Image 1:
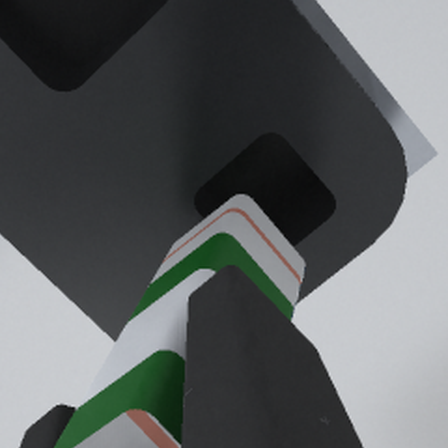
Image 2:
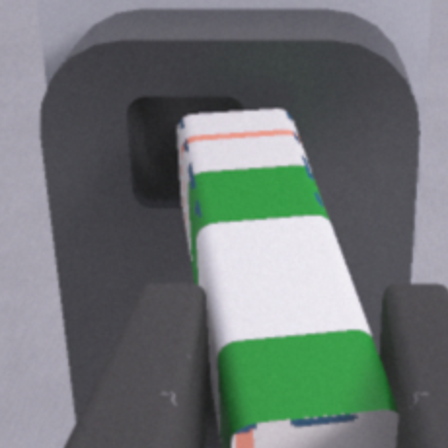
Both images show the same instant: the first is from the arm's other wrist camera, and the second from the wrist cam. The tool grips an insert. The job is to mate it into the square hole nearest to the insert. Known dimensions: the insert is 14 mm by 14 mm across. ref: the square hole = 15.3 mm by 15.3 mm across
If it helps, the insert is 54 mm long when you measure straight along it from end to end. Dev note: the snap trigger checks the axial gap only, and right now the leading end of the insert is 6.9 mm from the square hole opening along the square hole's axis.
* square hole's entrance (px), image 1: x=265, y=203
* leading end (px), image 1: x=237, y=259
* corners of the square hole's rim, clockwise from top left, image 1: x=186, y=200, x=272, y=124, x=343, y=206, x=258, y=276
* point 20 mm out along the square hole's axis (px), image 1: x=279, y=259
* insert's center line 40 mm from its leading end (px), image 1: x=172, y=413
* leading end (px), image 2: x=236, y=163
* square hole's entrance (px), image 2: x=188, y=154
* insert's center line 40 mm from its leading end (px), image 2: x=288, y=369
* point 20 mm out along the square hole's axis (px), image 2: x=172, y=215
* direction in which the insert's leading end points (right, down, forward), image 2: [-0.17, -0.60, 0.78]
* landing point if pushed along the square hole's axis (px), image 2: x=238, y=144
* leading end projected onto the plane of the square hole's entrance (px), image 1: x=234, y=240

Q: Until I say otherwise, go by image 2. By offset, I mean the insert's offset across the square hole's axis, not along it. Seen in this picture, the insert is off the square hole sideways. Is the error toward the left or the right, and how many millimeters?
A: Toward the right, 6 mm

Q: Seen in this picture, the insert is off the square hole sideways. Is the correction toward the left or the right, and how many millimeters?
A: Toward the left, 6 mm

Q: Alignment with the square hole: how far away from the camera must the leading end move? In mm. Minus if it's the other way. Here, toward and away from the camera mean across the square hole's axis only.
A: 3

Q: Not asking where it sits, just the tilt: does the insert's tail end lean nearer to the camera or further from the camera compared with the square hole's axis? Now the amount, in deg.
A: further, 6 degrees

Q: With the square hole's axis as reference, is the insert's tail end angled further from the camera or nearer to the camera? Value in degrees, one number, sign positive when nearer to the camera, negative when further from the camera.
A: -6

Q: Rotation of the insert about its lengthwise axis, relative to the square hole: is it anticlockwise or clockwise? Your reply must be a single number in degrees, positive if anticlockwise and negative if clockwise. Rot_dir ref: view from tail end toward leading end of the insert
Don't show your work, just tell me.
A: 0

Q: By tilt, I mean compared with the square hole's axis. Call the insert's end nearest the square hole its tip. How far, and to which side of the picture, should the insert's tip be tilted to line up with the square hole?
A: 11° to the right
